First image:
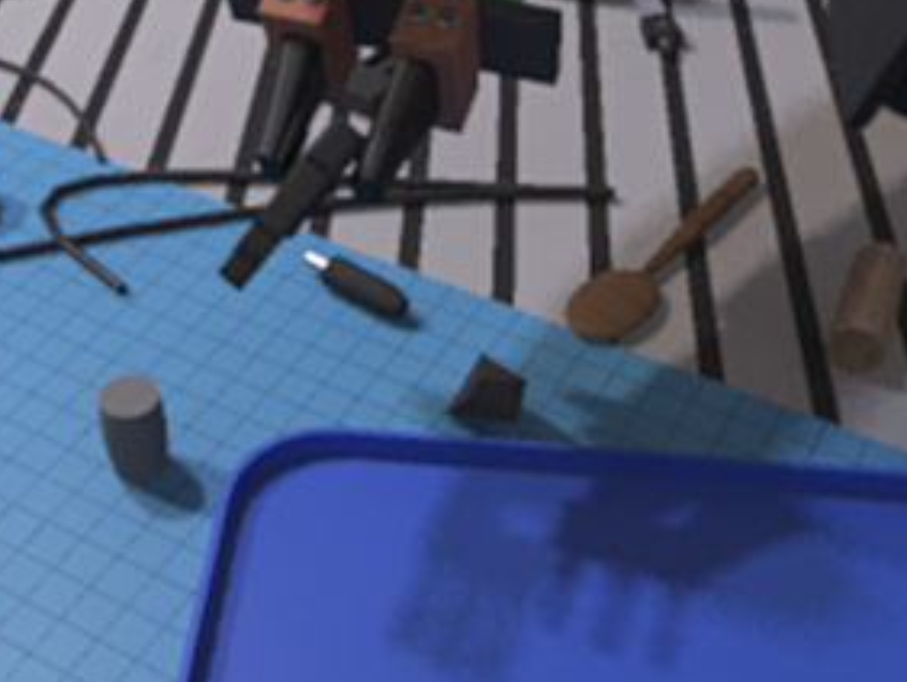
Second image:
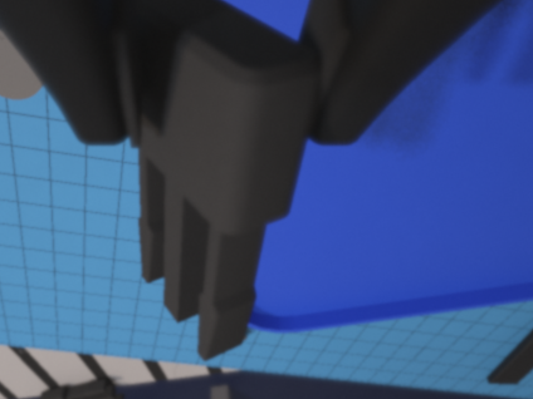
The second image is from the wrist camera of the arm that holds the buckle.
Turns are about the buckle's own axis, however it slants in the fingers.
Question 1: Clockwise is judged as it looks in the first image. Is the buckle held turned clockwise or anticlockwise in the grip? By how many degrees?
Clockwise, 30.2 degrees
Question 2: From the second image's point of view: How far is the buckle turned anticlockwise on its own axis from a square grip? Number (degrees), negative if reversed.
30.2
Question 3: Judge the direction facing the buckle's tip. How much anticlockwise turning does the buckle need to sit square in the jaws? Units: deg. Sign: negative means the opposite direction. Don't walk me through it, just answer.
30.2
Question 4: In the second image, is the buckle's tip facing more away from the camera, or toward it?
Away
